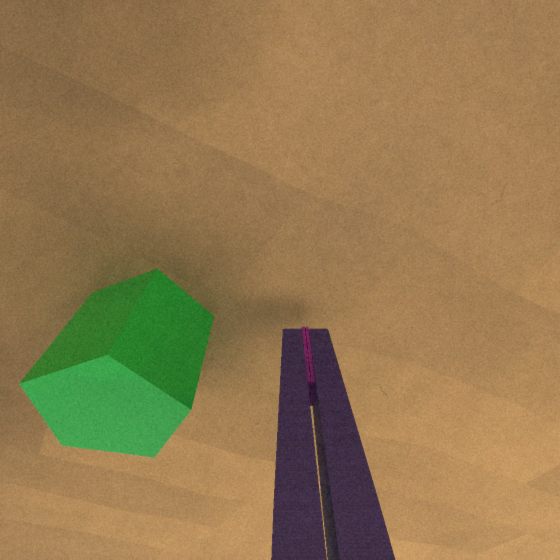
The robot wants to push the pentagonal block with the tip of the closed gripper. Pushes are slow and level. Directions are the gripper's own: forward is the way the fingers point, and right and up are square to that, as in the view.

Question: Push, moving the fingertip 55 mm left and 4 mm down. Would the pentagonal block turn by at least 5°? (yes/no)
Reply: no
